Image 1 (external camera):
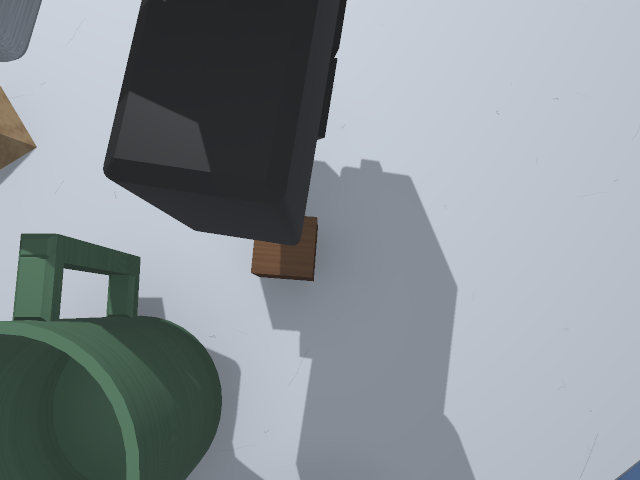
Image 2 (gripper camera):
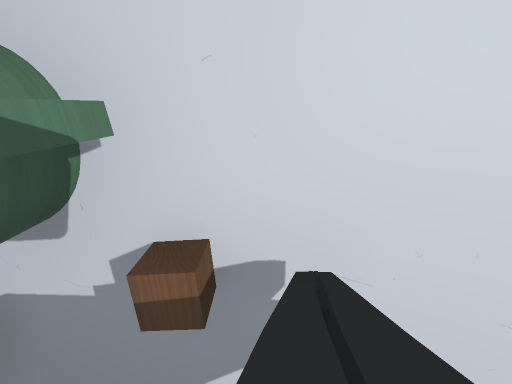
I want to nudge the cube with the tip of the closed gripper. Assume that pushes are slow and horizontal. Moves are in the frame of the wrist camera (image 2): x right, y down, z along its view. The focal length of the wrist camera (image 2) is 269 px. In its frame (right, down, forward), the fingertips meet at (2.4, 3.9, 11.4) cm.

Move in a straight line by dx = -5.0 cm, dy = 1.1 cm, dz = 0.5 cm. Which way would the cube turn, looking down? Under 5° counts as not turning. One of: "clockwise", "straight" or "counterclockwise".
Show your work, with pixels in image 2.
The push goes from (312, 284) to (195, 305).
In image 2, it goes mostly left.
The center of mass is at (177, 282). Projected to the push's height, it's at (172, 290).
The push's line passes below the center of mass.
Pushing left, below the center of mass, turns it clockwise.
Answer: clockwise
